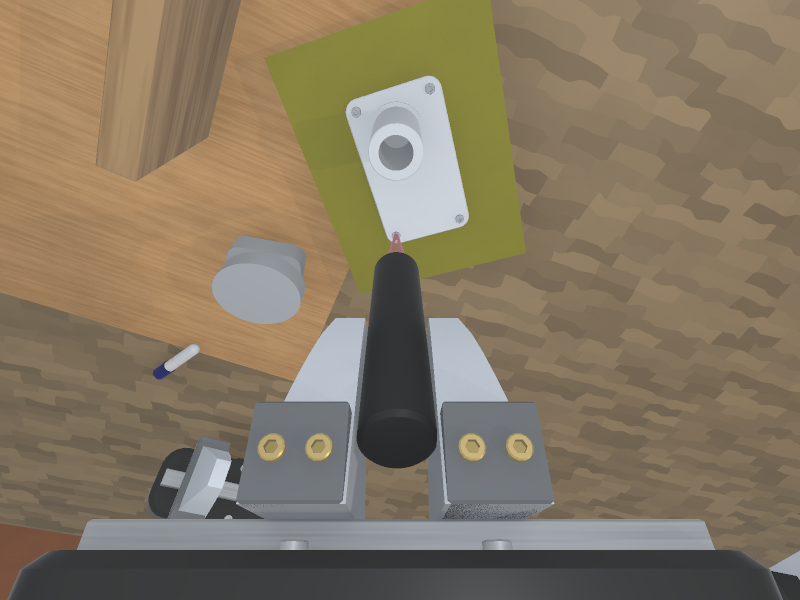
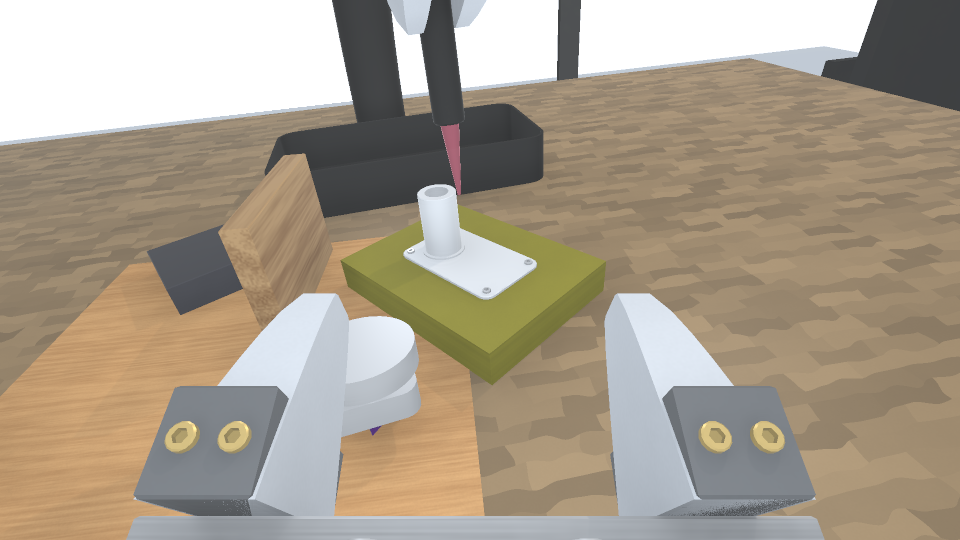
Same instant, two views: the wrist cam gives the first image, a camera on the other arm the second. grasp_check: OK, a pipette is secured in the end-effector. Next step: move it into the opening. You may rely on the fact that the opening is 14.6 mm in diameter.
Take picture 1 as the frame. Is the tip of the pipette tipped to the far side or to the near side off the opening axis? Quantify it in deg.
5.2 degrees to the far side
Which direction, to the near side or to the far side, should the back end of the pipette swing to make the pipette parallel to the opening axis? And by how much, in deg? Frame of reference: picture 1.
5.2 degrees to the far side
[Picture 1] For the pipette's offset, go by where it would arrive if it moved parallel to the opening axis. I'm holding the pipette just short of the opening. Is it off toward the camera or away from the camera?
It's off away from the camera.
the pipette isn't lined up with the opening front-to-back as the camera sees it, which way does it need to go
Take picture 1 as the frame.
forward, toward the camera
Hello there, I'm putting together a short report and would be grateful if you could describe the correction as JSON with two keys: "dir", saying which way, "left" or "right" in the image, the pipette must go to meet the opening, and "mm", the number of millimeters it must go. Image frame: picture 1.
{"dir": "left", "mm": 1}
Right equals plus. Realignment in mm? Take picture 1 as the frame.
-1 mm
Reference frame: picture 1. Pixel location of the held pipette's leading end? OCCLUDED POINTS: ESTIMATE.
(396, 235)
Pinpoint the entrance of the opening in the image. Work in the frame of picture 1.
(396, 153)
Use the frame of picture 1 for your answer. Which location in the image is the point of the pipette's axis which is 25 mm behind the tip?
(396, 257)
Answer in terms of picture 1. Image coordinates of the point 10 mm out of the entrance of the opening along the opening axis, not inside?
(395, 159)
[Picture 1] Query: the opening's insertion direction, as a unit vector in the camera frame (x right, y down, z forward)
[0.00, -0.55, 0.84]
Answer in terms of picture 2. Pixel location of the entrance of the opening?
(436, 191)
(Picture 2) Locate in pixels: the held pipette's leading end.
(459, 194)
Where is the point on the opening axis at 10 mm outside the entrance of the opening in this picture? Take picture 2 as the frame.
(434, 176)
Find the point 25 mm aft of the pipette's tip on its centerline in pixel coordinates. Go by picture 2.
(453, 148)
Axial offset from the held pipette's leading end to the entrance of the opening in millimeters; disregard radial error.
10 mm
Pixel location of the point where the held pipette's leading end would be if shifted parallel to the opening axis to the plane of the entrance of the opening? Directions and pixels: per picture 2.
(461, 211)
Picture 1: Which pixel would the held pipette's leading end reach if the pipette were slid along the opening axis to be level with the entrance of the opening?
(396, 225)
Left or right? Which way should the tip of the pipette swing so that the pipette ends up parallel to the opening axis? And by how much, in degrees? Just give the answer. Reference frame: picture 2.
1.6 degrees left
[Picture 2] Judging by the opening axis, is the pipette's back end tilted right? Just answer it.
No
